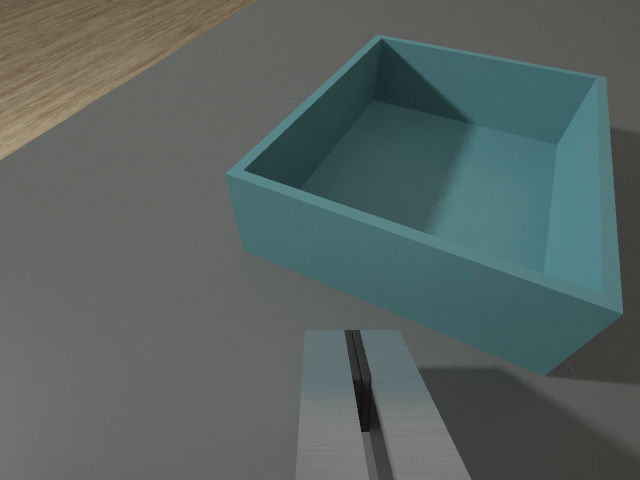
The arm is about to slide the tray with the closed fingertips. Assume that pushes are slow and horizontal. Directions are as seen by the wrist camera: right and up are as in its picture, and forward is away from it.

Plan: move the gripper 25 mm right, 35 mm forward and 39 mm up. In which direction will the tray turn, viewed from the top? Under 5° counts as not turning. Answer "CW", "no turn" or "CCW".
no turn

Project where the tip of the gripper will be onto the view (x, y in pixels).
(408, 220)

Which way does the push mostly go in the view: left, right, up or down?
up

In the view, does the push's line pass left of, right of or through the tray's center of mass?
Through it

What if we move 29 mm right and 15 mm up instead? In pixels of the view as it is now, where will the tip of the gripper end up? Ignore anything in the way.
(454, 300)
